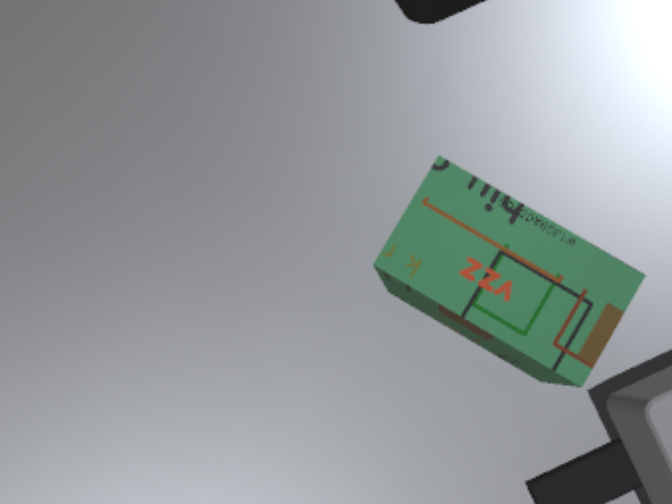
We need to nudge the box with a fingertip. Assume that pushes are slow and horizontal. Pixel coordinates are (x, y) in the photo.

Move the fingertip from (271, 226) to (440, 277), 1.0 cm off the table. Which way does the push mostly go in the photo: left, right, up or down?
right

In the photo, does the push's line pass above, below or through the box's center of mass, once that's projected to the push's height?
Through it

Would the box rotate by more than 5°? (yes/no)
no
